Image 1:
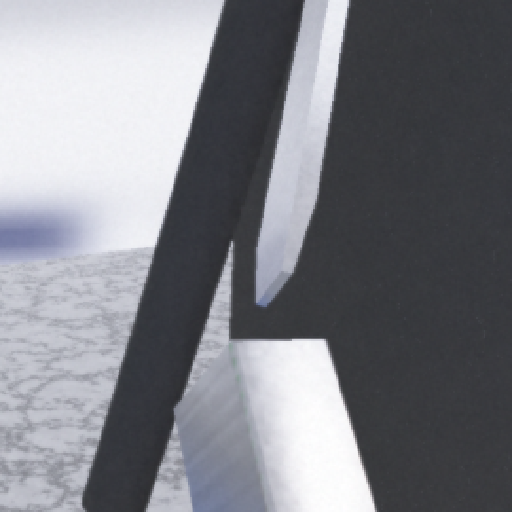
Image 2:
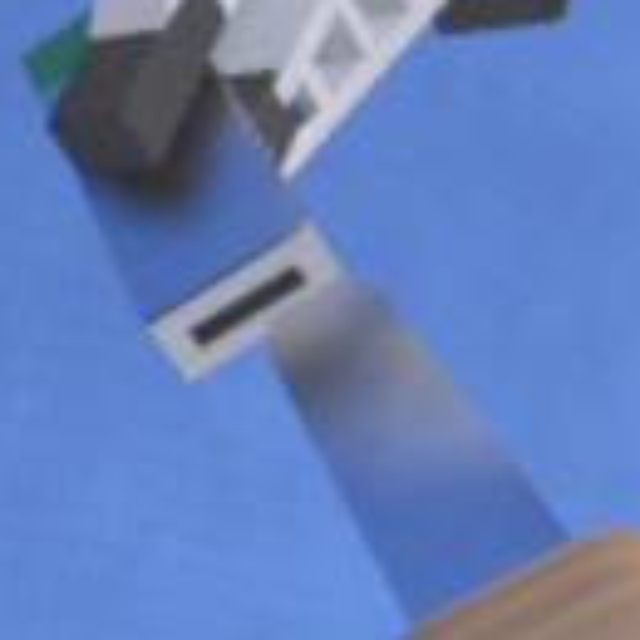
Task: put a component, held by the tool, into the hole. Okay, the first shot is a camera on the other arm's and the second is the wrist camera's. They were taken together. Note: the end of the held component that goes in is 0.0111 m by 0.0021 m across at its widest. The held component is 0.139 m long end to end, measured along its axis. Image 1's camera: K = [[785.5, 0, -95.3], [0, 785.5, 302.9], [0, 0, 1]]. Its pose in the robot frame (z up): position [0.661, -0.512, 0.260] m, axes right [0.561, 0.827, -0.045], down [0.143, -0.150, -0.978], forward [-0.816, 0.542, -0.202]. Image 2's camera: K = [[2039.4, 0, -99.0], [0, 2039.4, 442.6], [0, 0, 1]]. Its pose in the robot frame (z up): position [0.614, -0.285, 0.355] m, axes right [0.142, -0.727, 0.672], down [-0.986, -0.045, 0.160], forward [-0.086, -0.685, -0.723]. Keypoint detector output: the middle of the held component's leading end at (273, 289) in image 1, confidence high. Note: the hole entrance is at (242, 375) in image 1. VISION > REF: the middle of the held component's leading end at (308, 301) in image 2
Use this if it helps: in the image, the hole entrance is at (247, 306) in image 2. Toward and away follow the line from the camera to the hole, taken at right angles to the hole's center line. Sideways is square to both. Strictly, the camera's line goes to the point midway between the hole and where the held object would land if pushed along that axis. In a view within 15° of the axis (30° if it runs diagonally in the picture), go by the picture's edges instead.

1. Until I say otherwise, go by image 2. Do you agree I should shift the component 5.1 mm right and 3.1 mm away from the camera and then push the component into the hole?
Not yet. That move goes the wrong way. Swing the component's tail end 21° away from the camera, pivoting on its tip. Roll it 2° counterclockwise, as seen from its tail end. Shift the component 5.1 mm left and 3.1 mm away from the camera. Then slide it straight in.

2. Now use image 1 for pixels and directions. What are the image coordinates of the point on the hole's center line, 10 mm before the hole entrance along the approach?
(222, 290)

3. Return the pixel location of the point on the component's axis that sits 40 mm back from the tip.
(322, 14)

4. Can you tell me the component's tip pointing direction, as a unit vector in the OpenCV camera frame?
[-0.34, 0.85, -0.41]

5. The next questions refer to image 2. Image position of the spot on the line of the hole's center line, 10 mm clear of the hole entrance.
(280, 368)

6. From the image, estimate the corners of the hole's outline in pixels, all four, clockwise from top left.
(185, 330), (295, 262), (309, 283), (200, 350)

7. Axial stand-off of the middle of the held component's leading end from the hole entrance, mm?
7.1 mm

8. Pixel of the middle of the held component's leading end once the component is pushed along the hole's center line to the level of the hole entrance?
(283, 258)

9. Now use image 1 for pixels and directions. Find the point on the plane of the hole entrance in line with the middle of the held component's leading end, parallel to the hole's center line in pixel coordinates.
(290, 353)
